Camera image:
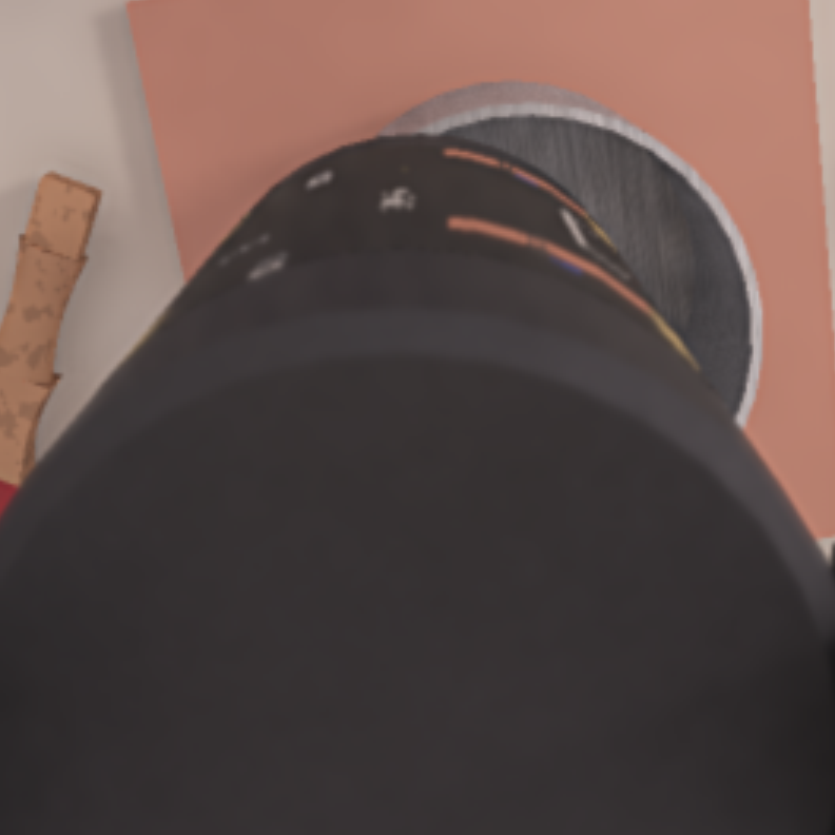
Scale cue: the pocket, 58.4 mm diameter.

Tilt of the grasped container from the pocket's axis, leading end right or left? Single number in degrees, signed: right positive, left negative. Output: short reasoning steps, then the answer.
Leading end at [418, 361]
50 mm back along its center line: [414, 472]
If it were straight, that would be at [413, 471]
The difference has a component of 0.5 px right
At about 10.48 px/mm, that's 0.5 / 10.48 = 0.0 mm
Its rear end leans asin(0.0 / 50) = 0° that way
Answer: 0
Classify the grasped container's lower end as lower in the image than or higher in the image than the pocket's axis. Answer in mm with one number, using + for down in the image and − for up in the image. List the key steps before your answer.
Leading end at [418, 361], pocket at [524, 351]
Gap along the axis ≈ 7.7 mm
Pushed straight in, it lands at [419, 348]
Its miss has a component of 2.8 px up in the image
Scale that way ≈ 7.72 px/mm
Offset = 2.8 / 7.72 = 0.4 mm
Answer: -0.4
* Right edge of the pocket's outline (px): [751, 351]
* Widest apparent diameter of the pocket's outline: 457 px
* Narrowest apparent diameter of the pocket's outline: 445 px
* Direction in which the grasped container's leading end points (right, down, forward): [0.00, -0.35, 0.94]
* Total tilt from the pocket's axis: 0 degrees
